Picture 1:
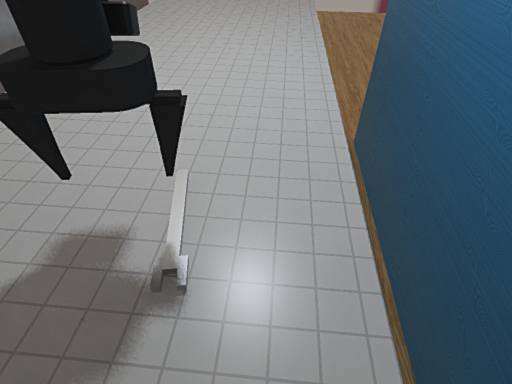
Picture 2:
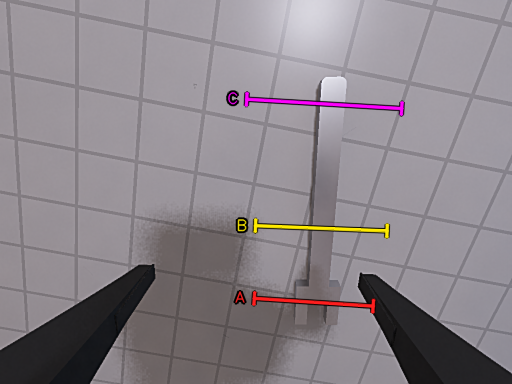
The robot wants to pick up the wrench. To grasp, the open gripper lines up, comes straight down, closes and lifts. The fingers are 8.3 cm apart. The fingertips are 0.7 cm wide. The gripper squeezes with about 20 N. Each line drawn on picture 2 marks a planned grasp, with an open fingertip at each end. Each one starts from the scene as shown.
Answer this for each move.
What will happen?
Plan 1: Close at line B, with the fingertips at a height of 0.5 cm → It's held firmly, and lifts cleanly.
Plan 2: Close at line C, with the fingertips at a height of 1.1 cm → The fingers miss it, and close on air.
